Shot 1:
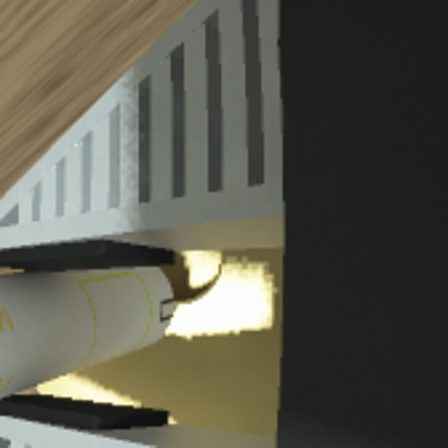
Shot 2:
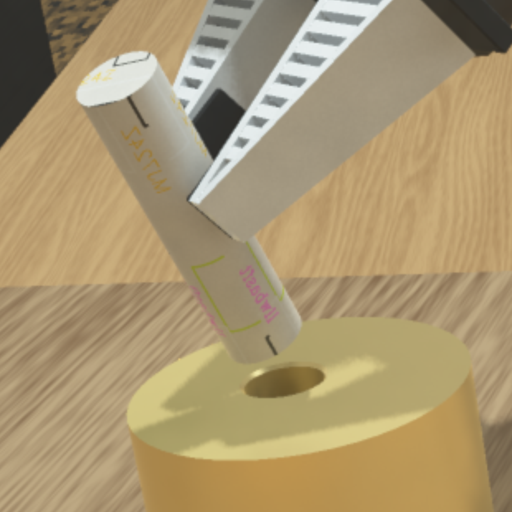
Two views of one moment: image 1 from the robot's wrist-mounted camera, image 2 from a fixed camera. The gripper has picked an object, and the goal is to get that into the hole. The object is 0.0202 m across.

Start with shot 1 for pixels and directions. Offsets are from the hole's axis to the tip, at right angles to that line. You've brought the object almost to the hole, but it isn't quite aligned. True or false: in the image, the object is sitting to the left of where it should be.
True
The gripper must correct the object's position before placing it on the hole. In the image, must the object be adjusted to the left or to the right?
To the right
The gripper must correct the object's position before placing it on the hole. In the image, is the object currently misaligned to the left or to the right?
To the left
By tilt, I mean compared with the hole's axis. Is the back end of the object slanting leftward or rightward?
It slants leftward.
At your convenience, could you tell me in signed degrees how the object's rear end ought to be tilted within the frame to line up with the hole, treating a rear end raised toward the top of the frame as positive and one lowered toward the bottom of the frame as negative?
+6°
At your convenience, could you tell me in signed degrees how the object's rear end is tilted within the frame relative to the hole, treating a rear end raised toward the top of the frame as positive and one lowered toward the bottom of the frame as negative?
-6°
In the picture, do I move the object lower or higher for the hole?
Move it higher in the picture.
